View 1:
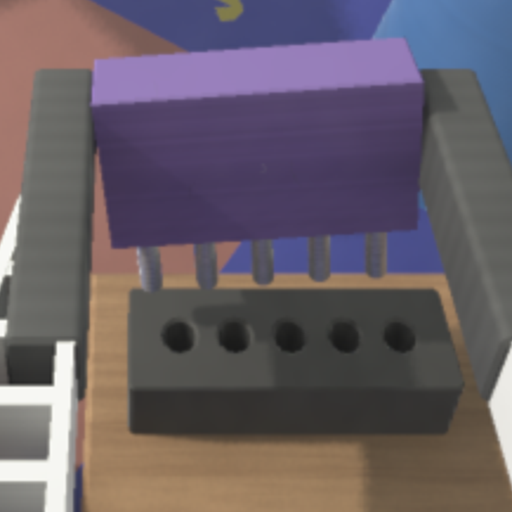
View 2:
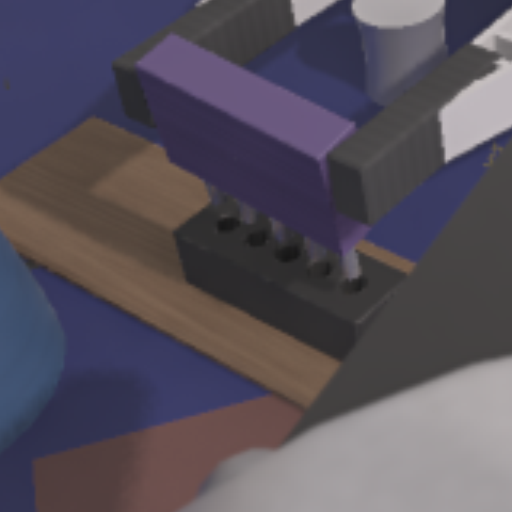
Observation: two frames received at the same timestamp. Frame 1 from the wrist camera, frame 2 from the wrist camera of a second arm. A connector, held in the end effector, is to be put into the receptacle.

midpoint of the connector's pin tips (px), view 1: (263,276)
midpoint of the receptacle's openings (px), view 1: (289,335)
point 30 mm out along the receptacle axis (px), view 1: (310,205)
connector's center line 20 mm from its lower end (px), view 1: (257,170)
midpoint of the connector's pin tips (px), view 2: (283,234)
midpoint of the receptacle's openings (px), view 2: (288,252)
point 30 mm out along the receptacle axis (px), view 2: (261,123)
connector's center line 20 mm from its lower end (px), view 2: (261,161)
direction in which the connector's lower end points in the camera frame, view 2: [0.07, 0.71, 0.70]
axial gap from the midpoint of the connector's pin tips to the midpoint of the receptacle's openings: 8.8 mm
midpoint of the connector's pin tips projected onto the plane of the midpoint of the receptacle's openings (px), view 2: (291,271)
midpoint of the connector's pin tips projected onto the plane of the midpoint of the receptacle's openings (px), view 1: (258,311)
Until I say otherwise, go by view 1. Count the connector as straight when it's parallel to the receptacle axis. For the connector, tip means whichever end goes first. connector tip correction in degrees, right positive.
-7
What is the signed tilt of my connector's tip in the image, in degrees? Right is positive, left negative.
7°
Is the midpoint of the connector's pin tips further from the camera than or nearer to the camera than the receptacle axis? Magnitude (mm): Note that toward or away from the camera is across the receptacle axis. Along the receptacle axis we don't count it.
2.5 mm further
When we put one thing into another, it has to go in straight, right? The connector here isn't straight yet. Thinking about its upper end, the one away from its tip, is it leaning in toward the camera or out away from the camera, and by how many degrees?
Out away from the camera, 7 degrees.
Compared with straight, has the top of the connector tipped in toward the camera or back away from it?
It has tipped 7 degrees back away from the camera.
